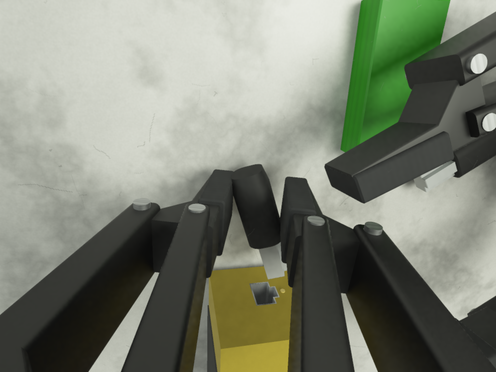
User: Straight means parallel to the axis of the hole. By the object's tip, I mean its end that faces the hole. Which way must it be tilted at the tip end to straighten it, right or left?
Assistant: left
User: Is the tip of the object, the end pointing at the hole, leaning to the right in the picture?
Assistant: Yes
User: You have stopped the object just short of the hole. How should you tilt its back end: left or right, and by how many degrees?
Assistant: Right, 19°
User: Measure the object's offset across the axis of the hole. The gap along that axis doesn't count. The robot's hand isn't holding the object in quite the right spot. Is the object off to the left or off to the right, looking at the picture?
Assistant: It's off to the right.
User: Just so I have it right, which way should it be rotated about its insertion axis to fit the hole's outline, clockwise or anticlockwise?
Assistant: Anticlockwise
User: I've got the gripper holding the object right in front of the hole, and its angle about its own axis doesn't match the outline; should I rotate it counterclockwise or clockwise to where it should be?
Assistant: Rotate it 16° counterclockwise.
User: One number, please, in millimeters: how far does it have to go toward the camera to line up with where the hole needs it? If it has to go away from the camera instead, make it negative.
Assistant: +1.9 mm
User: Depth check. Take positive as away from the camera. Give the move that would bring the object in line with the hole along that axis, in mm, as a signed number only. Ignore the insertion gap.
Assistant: -1.9
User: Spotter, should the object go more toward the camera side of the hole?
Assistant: Yes
